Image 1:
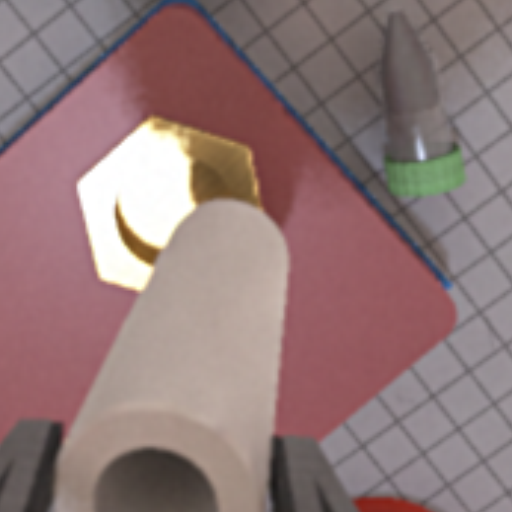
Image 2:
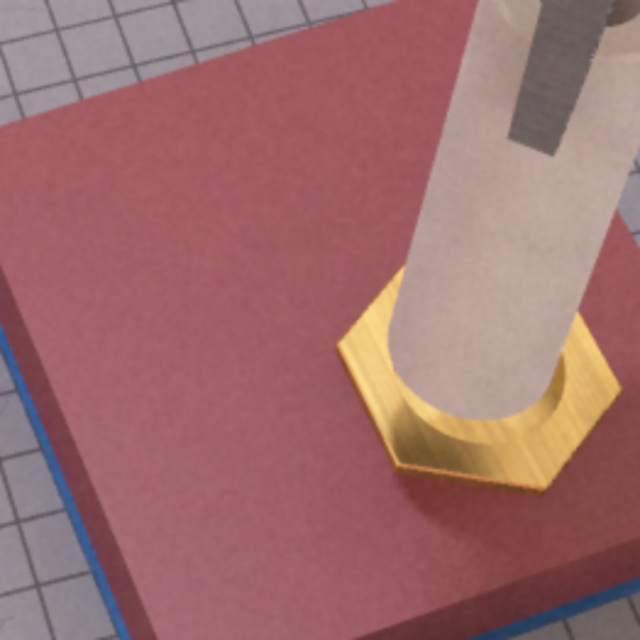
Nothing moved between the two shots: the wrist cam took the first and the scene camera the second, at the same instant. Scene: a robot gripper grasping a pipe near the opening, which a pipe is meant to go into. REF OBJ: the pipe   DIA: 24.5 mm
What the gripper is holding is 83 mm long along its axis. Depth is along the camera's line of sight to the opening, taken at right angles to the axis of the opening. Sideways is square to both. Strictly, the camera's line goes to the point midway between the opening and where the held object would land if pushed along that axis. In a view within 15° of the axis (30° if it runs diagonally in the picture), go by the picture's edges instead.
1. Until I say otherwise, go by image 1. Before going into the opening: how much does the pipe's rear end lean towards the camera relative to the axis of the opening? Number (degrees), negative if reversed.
-1
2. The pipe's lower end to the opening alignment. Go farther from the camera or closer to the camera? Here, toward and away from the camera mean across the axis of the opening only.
closer
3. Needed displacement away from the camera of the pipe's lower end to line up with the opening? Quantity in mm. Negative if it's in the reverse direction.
-2.1
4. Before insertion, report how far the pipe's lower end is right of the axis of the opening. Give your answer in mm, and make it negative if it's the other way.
11.1
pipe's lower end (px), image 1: x=226, y=259
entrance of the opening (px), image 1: x=173, y=213
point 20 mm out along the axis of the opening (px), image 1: x=170, y=241
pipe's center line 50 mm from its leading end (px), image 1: x=193, y=373
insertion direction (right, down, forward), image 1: [0.00, -0.15, 0.99]
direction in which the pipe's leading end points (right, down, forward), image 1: [0.12, -0.16, 0.98]
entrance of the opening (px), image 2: x=478, y=364
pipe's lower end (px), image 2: x=470, y=348
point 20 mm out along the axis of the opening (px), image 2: x=499, y=307
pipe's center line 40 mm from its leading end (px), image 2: x=522, y=189
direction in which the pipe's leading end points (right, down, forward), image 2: [0.01, 0.65, 0.76]
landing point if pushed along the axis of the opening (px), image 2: x=445, y=419
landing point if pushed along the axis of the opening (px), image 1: x=223, y=223
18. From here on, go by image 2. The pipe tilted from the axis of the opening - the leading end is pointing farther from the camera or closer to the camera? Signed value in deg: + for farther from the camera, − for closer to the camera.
-7
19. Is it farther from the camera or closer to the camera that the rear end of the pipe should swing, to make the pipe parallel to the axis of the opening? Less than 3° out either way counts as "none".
closer
